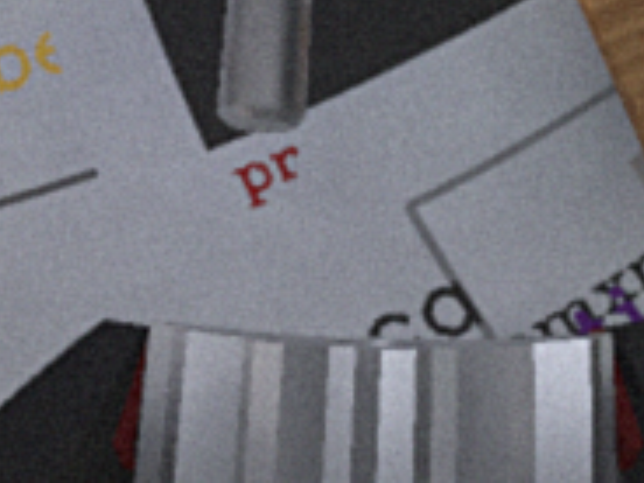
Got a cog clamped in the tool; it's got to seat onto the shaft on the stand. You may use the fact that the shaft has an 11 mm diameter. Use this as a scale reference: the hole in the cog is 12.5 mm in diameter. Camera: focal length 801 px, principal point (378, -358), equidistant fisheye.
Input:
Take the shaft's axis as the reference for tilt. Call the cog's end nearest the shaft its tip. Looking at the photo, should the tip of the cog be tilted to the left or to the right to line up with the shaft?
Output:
To the left.

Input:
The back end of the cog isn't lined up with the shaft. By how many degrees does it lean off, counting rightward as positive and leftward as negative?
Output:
-1.9°

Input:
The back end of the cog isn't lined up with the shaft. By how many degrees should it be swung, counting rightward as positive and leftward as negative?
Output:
+1.9°

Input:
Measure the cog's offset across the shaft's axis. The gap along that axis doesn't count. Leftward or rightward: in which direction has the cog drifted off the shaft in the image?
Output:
Rightward

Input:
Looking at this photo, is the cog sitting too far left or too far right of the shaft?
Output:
It's sitting too far right.
